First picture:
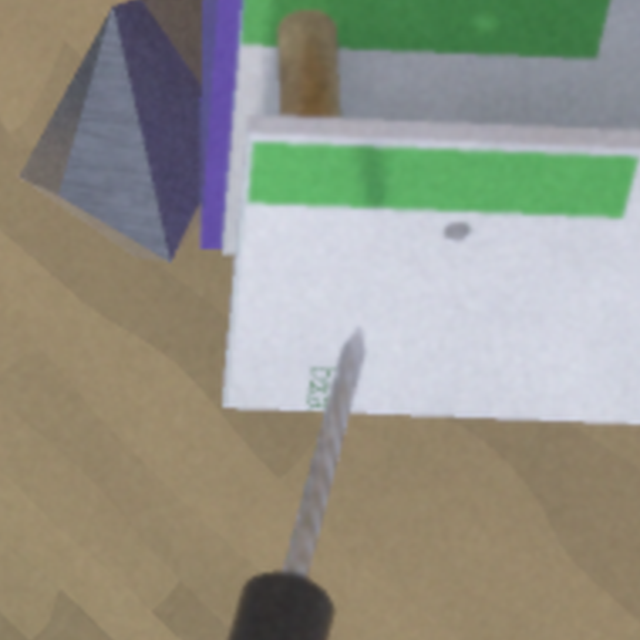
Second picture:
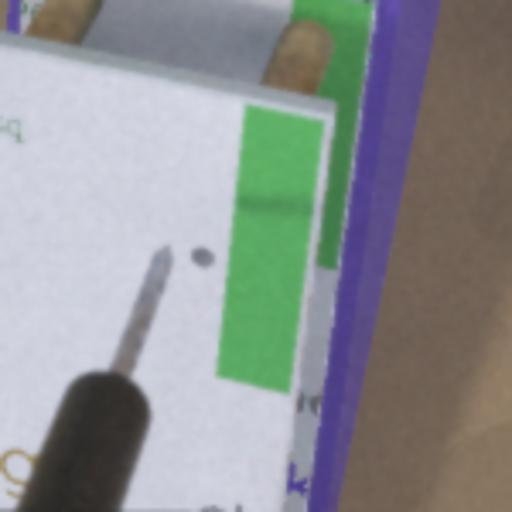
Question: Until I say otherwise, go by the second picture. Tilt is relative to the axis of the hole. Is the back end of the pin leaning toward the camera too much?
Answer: Yes

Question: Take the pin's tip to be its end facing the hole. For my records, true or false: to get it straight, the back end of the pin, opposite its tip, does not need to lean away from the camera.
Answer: False

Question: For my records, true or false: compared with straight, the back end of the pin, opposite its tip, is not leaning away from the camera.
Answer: True

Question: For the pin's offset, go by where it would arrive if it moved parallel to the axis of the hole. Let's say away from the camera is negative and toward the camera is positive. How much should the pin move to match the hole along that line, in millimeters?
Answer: -7.6 mm

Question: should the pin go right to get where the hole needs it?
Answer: yes

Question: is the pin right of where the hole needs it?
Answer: no

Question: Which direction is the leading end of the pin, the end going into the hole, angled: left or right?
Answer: left
